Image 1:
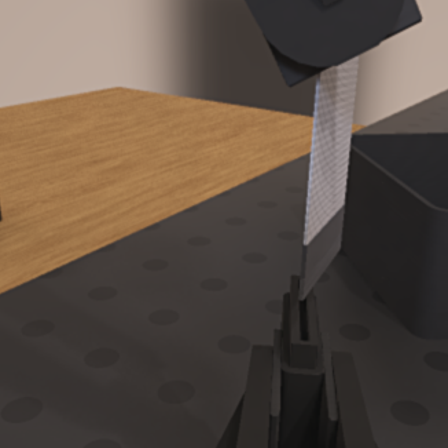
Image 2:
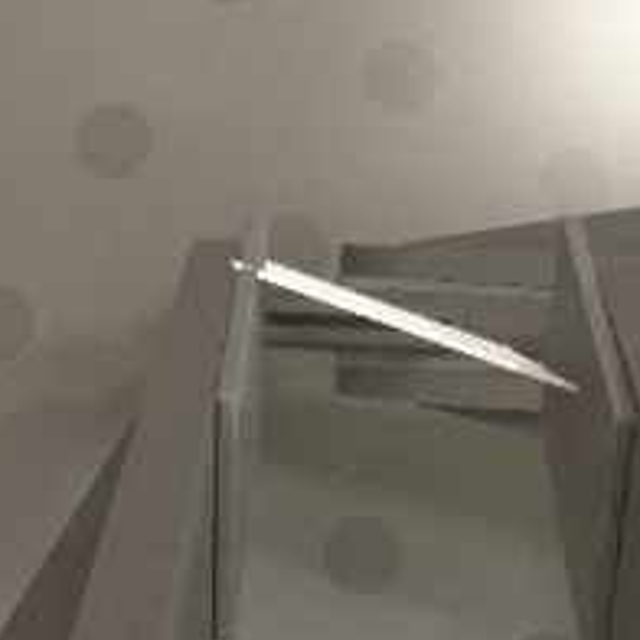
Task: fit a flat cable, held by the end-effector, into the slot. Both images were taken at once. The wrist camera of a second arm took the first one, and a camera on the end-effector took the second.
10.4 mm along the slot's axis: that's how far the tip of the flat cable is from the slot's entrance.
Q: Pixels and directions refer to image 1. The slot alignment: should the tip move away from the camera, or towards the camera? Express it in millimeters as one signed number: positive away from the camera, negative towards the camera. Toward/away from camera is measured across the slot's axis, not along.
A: 6.2
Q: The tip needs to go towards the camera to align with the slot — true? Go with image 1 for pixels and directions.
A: No
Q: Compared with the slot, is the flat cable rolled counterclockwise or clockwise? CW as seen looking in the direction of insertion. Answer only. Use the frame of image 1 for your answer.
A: Clockwise
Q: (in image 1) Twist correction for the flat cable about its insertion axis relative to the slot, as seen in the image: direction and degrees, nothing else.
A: counterclockwise 17°
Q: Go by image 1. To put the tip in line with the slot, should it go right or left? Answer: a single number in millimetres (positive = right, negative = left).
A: -3.2
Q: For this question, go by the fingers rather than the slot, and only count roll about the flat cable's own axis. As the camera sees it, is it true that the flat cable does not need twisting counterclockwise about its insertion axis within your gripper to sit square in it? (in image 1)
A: No
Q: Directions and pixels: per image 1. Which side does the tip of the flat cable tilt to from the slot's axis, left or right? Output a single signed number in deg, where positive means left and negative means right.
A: 0
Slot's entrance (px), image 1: [302, 305]
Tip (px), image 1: [321, 271]
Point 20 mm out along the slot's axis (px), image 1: [310, 213]
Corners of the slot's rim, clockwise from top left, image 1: [298, 278], [305, 278], [308, 340], [300, 339]
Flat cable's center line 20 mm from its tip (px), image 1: [331, 169]
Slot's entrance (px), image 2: [329, 321]
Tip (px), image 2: [383, 305]
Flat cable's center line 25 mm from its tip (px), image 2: [391, 312]
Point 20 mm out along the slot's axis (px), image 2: [328, 329]
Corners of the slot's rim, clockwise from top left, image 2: [208, 309], [450, 321], [450, 334], [208, 322]
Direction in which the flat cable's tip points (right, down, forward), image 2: [0.02, 0.18, 0.98]
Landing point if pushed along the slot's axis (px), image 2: [380, 302]
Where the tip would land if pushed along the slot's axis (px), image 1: [317, 320]
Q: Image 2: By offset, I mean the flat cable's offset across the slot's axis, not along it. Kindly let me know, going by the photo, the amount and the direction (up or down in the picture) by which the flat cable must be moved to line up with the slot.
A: Down, 2.4 mm
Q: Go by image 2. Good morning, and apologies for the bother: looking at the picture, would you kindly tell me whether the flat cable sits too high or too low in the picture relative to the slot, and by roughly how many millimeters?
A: Too high, by 2.4 mm
